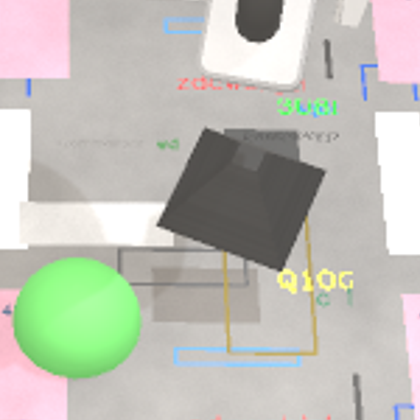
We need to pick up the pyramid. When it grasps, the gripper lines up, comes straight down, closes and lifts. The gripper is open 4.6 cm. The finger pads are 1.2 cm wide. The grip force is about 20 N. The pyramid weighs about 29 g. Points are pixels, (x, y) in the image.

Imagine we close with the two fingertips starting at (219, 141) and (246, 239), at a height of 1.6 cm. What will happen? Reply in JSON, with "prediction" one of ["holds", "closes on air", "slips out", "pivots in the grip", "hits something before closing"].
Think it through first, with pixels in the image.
Way in: a finger hits the pyramid at (227, 137).
Answer: {"prediction": "hits something before closing"}
